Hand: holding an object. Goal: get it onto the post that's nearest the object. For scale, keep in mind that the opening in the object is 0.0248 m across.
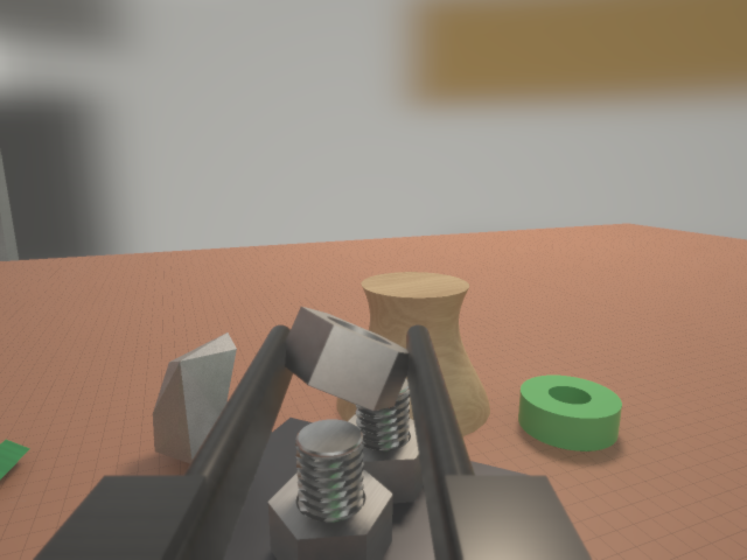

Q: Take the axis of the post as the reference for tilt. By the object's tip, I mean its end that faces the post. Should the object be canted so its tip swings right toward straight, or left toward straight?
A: Right
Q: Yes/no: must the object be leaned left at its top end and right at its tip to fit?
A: yes
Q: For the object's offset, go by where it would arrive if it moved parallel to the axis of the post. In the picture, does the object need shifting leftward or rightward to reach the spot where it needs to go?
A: It needs shifting leftward.
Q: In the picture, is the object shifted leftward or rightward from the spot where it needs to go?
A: It's shifted rightward.
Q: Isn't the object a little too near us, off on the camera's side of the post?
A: No
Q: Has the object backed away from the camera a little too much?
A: Yes
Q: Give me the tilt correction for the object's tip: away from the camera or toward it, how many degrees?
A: Away from the camera, 13°
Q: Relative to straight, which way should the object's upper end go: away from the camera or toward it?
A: Its upper end should go toward the camera.
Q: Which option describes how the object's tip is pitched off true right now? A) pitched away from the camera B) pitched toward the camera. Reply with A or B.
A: B
